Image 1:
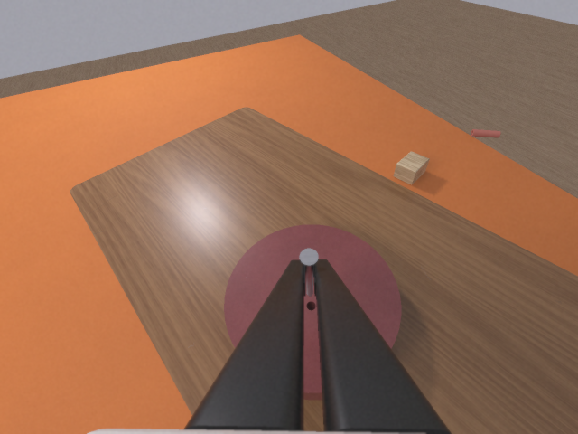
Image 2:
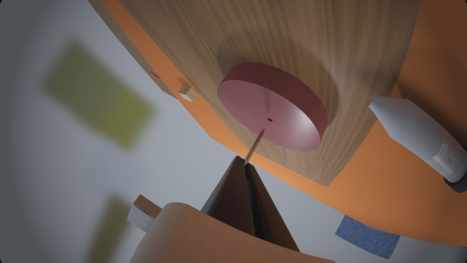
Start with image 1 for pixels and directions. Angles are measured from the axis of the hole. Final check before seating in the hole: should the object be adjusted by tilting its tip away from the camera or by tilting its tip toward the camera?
It should be adjusted by tilting its tip 6° toward the camera.
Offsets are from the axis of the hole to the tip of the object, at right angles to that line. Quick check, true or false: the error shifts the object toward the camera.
False
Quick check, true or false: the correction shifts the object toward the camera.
True
